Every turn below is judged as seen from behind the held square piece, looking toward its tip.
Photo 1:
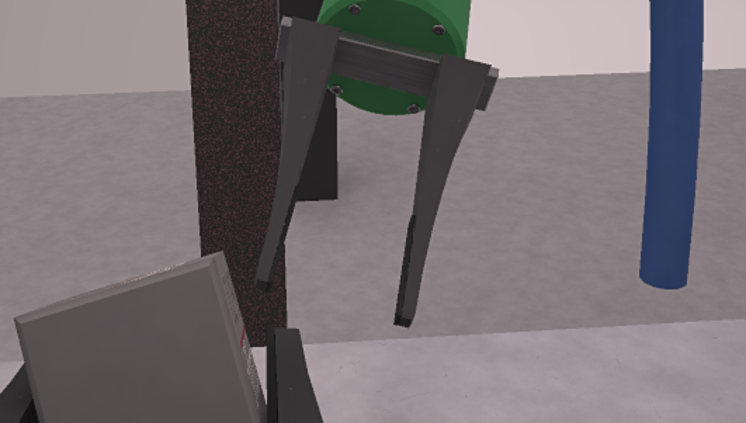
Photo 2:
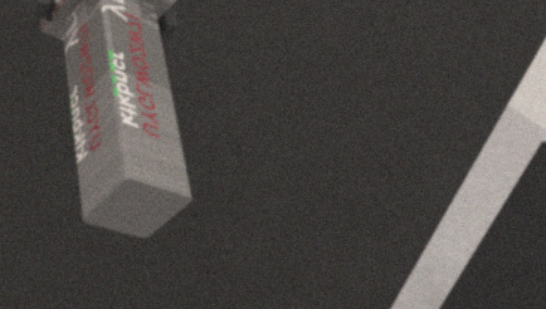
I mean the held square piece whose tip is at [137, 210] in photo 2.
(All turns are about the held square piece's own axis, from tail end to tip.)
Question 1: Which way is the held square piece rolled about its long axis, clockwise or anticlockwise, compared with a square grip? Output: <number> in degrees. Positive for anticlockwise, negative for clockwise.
+15.7
